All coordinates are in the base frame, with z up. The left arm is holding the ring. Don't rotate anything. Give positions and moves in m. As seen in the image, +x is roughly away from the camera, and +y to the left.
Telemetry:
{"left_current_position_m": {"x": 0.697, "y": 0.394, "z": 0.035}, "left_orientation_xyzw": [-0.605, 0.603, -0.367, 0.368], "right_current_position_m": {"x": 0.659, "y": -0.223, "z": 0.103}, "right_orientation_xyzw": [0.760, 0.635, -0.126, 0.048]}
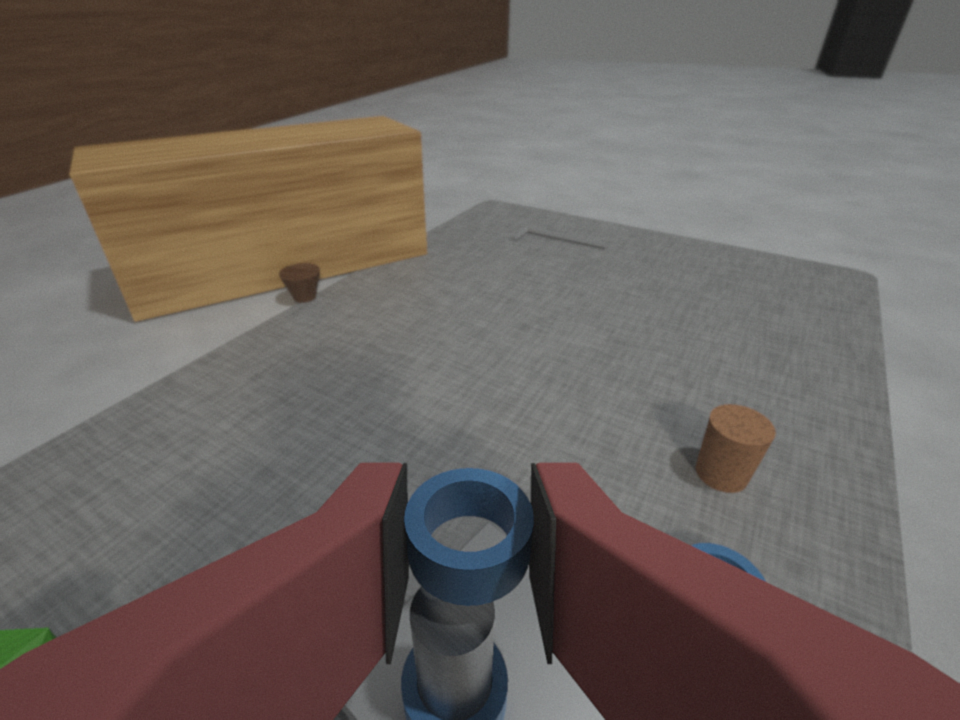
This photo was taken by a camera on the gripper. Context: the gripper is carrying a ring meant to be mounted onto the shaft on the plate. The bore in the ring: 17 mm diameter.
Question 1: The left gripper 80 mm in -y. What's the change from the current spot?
{"x": 0.000, "y": -0.080, "z": 0.000}
